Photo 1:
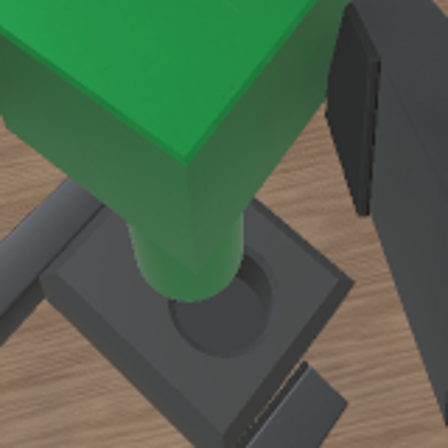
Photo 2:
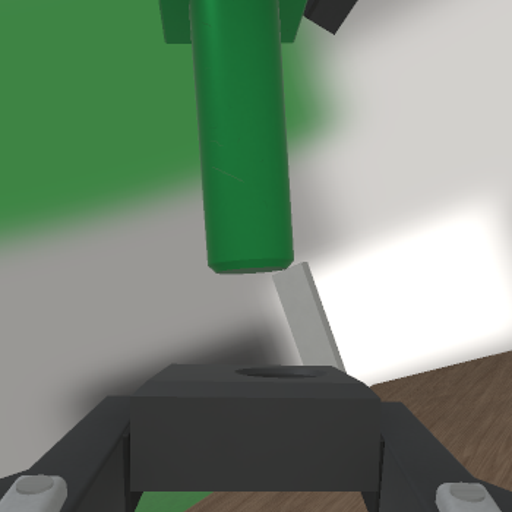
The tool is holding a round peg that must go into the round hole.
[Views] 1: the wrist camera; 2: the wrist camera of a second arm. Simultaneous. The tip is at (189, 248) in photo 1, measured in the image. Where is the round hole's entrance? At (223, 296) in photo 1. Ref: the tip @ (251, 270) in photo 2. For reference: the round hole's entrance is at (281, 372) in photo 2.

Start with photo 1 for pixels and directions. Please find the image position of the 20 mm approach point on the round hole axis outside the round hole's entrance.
(231, 266)
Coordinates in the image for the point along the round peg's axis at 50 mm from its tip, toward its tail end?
(174, 114)
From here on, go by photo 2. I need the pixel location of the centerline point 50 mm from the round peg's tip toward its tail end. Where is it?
(234, 17)
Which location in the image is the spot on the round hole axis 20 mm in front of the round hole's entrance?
(283, 278)
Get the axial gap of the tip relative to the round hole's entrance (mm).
21.2 mm
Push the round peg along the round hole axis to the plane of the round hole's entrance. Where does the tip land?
(249, 373)
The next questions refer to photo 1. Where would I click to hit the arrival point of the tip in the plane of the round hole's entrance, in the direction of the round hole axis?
(185, 281)
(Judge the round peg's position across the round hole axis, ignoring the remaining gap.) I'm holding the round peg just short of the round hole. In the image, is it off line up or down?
up
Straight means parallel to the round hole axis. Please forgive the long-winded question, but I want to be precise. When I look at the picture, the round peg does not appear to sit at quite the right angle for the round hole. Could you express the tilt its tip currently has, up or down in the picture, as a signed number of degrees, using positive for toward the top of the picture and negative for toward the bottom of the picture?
-3°
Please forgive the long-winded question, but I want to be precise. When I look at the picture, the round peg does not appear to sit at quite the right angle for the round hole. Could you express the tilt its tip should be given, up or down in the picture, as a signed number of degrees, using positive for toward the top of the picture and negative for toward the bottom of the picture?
+3°
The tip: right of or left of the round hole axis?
Left
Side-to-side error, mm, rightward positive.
-6.9 mm
